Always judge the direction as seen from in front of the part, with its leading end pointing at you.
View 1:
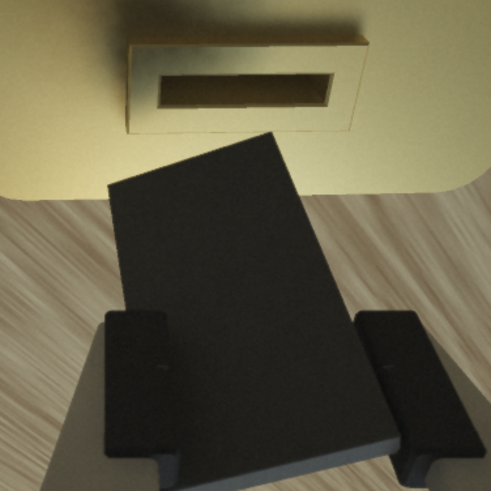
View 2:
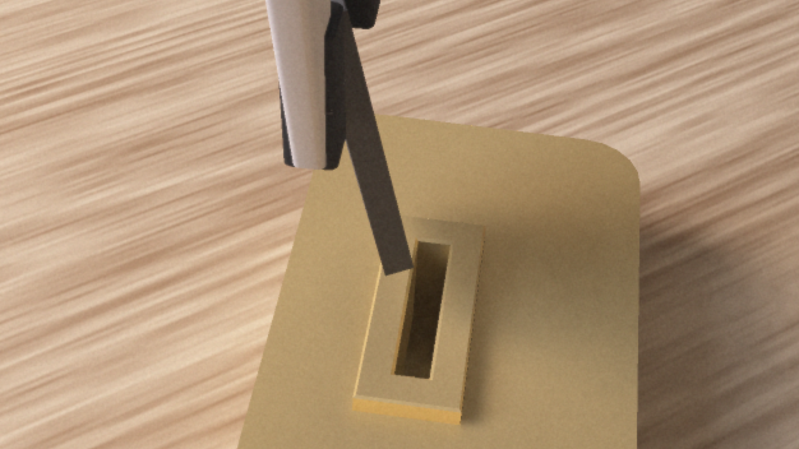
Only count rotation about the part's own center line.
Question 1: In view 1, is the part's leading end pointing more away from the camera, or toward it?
Away
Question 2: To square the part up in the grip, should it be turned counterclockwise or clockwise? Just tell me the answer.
Counterclockwise
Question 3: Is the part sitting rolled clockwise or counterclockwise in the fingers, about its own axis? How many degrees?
Clockwise, 19 degrees
